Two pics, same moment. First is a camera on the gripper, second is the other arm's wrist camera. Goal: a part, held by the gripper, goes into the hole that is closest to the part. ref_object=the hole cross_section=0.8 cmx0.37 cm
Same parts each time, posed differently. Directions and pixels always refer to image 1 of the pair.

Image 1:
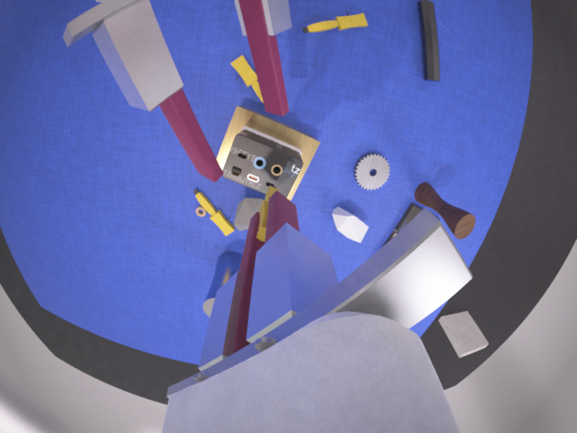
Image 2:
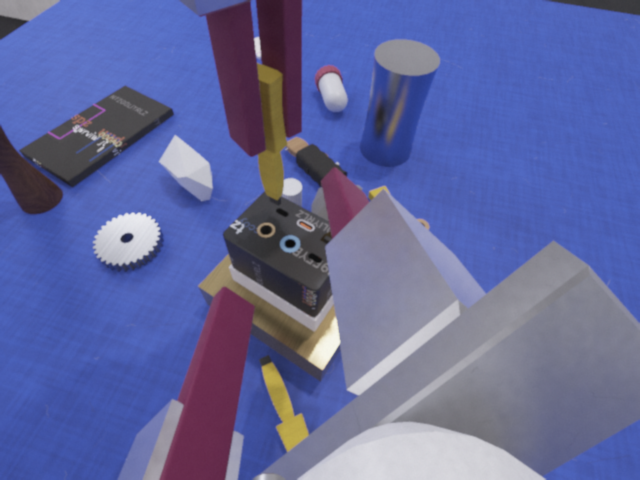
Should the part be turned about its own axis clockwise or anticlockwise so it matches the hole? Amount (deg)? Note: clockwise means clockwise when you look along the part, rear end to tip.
1° clockwise
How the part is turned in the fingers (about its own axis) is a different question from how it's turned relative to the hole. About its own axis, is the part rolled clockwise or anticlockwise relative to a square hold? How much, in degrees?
18° anticlockwise
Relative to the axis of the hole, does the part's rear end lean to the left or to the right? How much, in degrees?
1° right
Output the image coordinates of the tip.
[272, 187]
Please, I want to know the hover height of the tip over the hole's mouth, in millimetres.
10.8

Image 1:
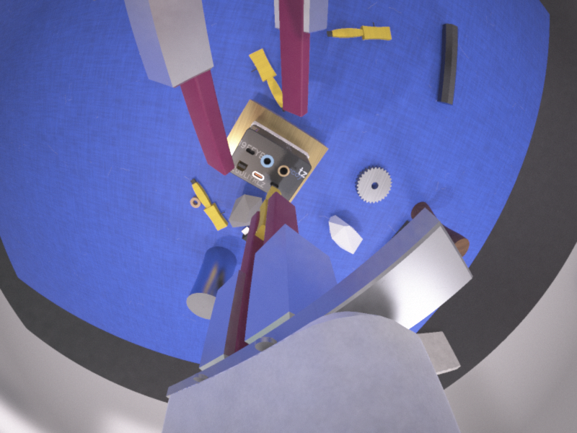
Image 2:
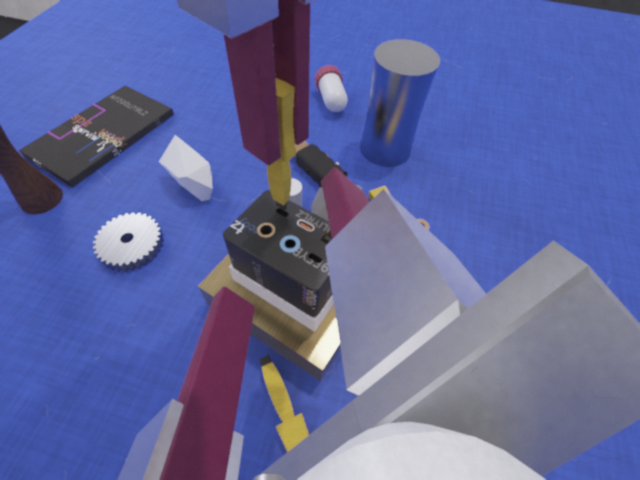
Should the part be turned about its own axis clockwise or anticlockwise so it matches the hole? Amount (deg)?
0°
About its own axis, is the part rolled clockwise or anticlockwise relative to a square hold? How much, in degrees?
9° anticlockwise
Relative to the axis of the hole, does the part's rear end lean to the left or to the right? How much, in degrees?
0°
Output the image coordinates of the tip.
[274, 187]
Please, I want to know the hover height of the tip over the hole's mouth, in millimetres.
5.0
